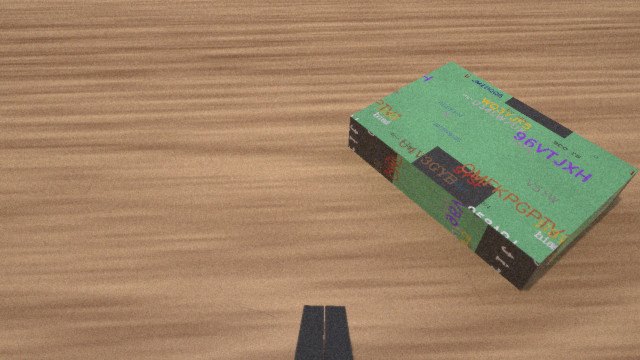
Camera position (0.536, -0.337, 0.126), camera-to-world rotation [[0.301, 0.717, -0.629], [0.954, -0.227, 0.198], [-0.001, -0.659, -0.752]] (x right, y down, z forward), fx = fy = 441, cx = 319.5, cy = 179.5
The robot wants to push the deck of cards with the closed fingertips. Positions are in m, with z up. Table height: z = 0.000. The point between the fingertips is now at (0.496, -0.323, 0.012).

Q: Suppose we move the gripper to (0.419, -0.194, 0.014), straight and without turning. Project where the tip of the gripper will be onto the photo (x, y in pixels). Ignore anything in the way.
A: (558, 80)

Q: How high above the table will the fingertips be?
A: 0.014 m

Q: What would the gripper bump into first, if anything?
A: The deck of cards

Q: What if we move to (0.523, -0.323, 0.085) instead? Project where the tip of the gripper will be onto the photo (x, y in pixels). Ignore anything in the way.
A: (414, 324)
